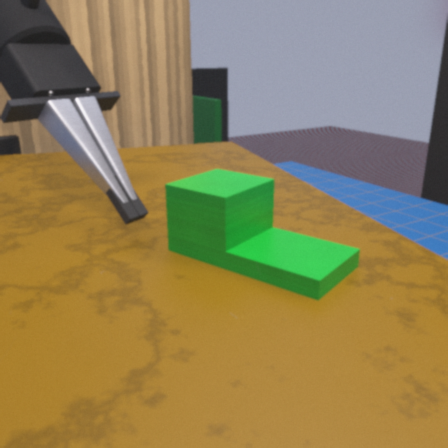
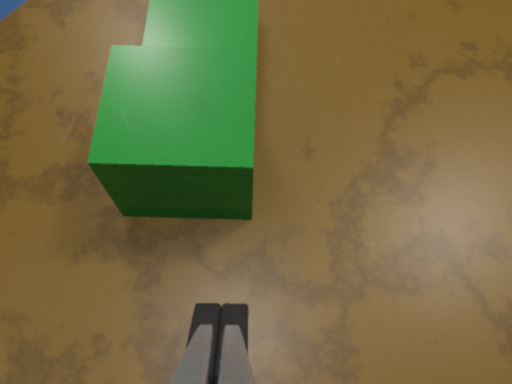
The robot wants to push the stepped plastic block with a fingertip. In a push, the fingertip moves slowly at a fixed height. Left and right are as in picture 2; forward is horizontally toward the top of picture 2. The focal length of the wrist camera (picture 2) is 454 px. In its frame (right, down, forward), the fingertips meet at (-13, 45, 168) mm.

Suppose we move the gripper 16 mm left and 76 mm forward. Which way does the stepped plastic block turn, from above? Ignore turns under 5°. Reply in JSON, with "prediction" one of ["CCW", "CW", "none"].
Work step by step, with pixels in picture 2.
The push goes from (221, 313) to (191, 136).
In picture 2, it goes mostly up.
The center of mass is at (190, 114). Projected to the push's height, it's at (192, 124).
The push's line passes through the center of mass.
Pushing up, through the center of mass, slides it with almost no turn.
Answer: {"prediction": "none"}

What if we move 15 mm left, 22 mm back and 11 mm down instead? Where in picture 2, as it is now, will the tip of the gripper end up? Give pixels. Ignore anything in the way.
(180, 378)
